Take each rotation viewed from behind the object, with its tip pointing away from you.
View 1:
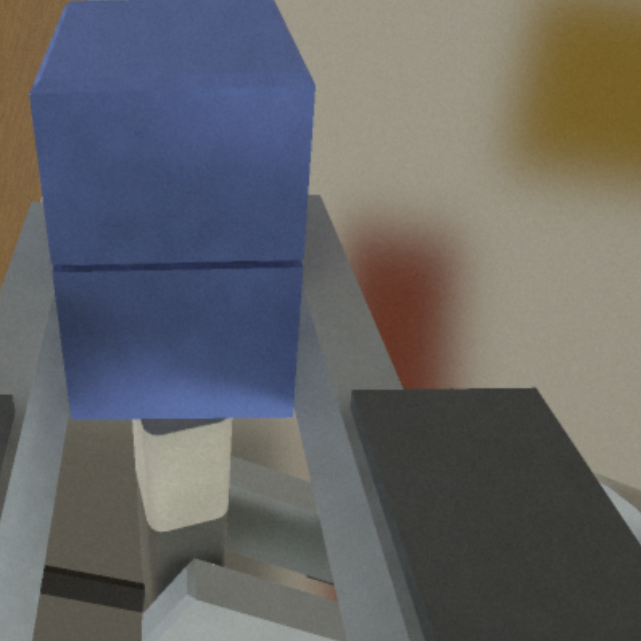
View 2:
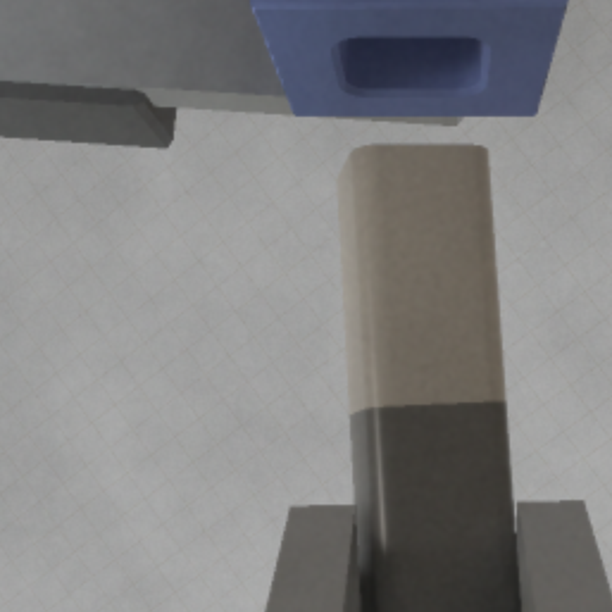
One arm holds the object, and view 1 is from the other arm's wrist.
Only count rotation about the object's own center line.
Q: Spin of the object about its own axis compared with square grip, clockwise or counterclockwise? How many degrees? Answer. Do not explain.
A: clockwise, 14°
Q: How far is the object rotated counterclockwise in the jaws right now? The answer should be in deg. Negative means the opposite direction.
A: -14
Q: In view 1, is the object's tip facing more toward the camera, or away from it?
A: toward
